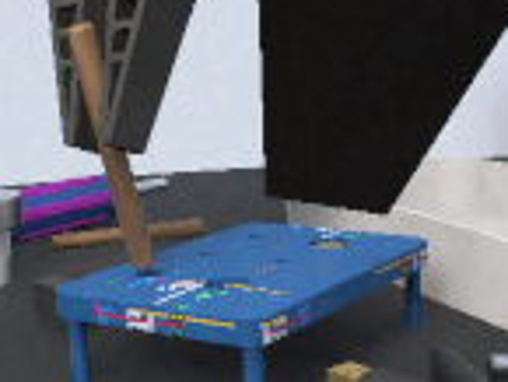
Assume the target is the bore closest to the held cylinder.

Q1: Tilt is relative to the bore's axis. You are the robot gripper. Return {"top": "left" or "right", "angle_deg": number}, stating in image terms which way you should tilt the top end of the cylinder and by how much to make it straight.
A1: {"top": "right", "angle_deg": 10}
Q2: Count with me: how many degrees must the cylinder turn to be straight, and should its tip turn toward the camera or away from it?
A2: 10 degrees, toward the camera.
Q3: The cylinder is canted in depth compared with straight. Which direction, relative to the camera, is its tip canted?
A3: Away from the camera
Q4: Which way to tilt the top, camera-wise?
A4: Away from the camera.
